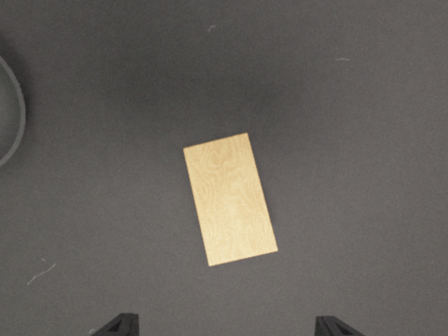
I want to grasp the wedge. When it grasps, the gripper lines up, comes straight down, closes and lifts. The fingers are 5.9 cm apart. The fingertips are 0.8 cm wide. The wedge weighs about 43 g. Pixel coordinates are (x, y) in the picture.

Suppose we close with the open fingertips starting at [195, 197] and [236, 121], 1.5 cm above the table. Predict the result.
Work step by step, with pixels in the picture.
Way in: a finger hits the wedge at [197, 209].
Answer: A finger hits the wedge on the way in.
